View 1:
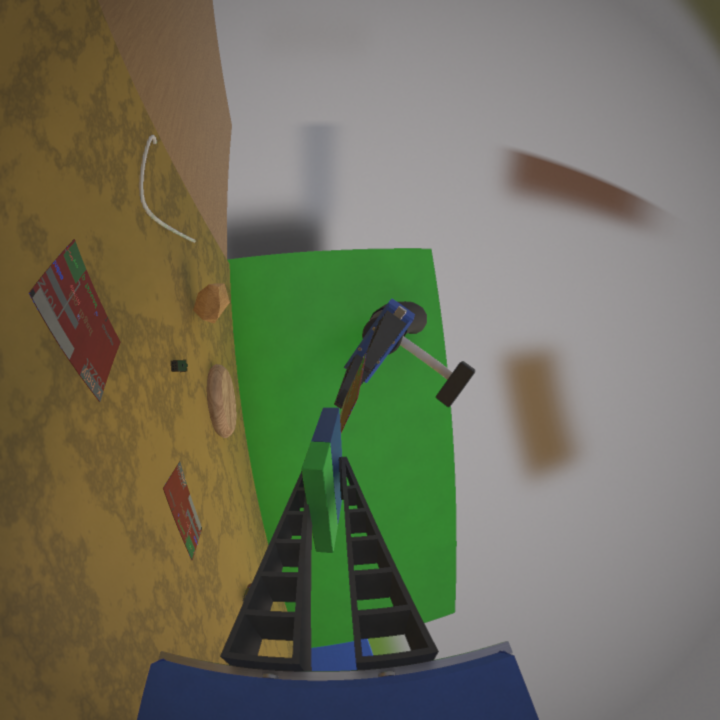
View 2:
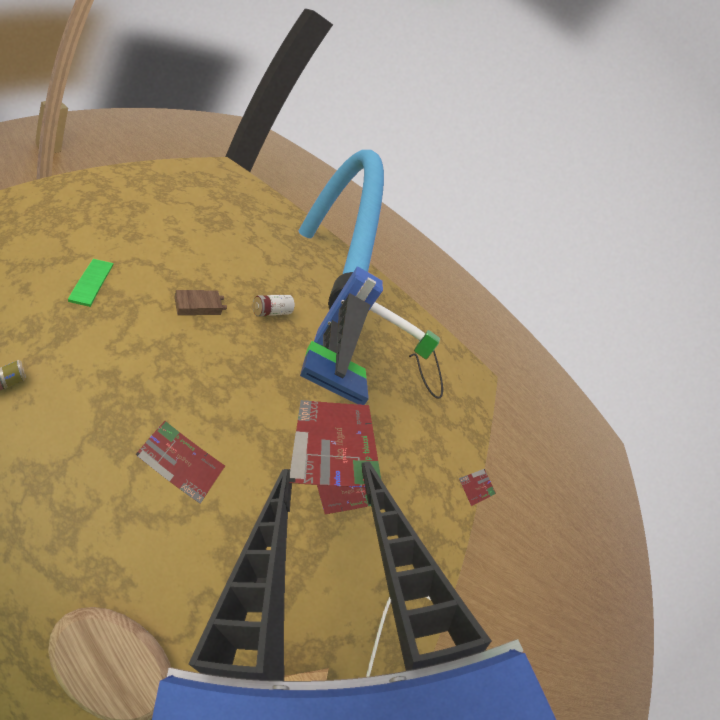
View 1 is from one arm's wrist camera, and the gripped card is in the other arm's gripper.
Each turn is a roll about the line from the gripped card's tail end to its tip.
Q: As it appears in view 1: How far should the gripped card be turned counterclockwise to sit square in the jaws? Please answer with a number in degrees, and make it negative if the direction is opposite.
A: -10
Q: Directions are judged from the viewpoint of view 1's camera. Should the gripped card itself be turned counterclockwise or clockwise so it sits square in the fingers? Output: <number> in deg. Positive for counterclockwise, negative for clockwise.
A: -10
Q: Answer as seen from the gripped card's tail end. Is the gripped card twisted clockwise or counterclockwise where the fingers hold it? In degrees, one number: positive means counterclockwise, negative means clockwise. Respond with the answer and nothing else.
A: -10
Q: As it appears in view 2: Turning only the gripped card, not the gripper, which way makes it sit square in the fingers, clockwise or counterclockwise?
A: counterclockwise
